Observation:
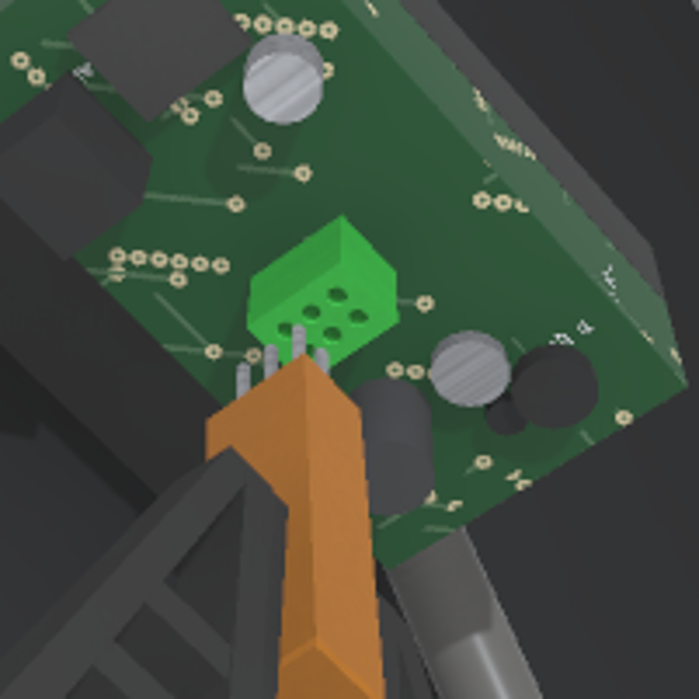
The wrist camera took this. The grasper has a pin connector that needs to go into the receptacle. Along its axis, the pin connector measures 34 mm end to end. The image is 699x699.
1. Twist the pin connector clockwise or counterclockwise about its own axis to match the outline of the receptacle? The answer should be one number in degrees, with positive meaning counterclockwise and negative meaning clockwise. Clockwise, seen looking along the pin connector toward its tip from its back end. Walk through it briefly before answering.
Across its tip, its midline runs from (251, 382) to (313, 339)
Matched to the receptacle, that would run from (252, 383) to (313, 339)
So it's rolled about 1° clockwise
So: 1
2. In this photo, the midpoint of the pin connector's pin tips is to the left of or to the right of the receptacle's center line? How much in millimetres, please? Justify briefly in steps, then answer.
Tip at (282, 361), receptacle at (321, 324)
Gap along the axis ≈ 9.0 mm
Pushed straight in, it lands at (287, 292)
Its miss has a component of 36.0 px left
Scale that way ≈ 12.99 px/mm
Offset = 36.0 / 12.99 = 2.8 mm
So: Left, 2.8 mm
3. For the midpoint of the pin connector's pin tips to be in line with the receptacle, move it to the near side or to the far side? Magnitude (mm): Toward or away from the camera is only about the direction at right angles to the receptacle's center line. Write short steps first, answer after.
Tip at (282, 361), receptacle at (321, 324)
Gap along the axis ≈ 9.0 mm
Pushed straight in, it lands at (287, 292)
Its miss has a component of 29.8 px to the near side
Scale that way ≈ 10.97 px/mm
Offset = 29.8 / 10.97 = 2.7 mm
So: Far side, 2.7 mm
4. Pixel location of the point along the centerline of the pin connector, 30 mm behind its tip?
(289, 662)
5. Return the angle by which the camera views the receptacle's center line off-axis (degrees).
34°
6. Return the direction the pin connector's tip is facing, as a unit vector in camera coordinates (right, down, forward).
[0.00, -0.39, 0.92]
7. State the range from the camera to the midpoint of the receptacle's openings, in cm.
14.5 cm
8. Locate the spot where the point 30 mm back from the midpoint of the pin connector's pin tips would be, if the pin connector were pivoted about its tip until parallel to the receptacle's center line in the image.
(260, 667)
